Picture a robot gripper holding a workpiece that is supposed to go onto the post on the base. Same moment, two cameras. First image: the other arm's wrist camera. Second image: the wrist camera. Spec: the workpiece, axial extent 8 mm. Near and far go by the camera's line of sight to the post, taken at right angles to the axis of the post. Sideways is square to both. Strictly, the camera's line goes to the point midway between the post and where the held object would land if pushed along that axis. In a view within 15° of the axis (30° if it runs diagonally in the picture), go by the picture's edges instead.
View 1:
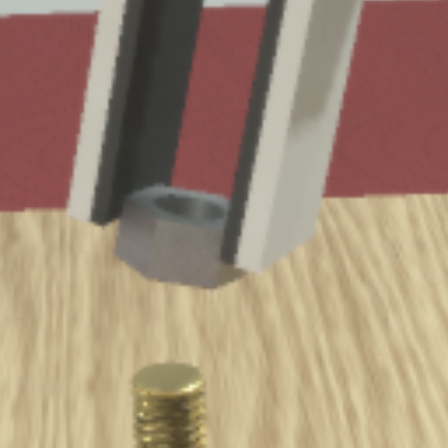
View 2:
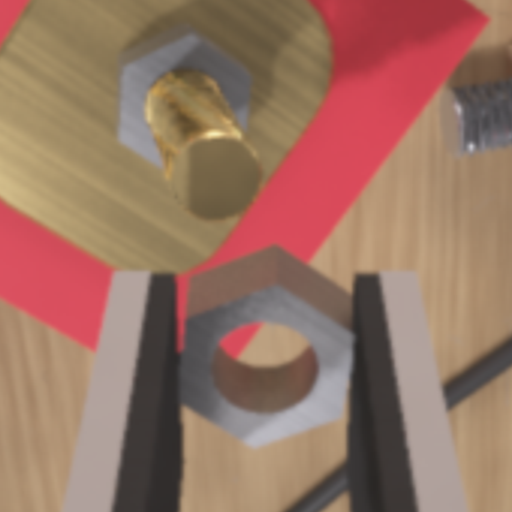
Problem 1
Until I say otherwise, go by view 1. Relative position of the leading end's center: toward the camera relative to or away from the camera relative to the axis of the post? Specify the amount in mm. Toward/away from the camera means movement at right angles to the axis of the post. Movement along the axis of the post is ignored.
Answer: Away, 12.3 mm
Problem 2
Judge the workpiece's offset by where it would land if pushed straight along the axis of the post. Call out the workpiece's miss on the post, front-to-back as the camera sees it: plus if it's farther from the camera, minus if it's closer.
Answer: +12.3 mm
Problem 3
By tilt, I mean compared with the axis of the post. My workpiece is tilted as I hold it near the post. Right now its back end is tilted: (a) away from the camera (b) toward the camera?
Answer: a
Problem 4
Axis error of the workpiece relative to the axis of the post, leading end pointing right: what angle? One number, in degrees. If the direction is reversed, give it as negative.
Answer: -12
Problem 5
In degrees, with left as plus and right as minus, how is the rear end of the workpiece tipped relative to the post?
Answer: -12°
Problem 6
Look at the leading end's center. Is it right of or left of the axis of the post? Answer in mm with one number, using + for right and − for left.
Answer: 2.1
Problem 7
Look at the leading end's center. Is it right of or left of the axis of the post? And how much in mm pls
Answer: Right, 2.1 mm
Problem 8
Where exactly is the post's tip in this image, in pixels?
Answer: [168, 376]
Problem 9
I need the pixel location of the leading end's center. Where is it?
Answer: [179, 266]
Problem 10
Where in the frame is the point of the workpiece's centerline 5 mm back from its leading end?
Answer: [186, 231]
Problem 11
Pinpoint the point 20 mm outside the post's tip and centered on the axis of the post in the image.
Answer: [163, 234]
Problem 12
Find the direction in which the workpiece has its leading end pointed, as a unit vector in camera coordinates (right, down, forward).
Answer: [-0.17, 0.93, 0.34]
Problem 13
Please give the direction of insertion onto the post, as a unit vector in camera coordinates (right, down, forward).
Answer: [0.04, 0.92, 0.39]
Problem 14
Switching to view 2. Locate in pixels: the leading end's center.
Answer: [264, 323]
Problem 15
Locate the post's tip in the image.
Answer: [217, 178]
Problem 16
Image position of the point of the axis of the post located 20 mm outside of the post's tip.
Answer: [246, 242]
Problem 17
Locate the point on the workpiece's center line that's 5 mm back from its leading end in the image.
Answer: [264, 349]
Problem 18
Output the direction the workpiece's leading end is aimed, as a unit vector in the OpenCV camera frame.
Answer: [0.00, -0.53, 0.85]
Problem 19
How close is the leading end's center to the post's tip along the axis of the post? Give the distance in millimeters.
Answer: 10.8 mm
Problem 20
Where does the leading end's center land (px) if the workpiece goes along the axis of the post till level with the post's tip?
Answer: [248, 284]
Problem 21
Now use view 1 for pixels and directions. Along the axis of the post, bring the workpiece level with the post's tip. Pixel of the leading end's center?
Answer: [182, 338]
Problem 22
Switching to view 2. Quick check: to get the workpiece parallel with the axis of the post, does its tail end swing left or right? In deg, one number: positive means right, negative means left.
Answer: 11
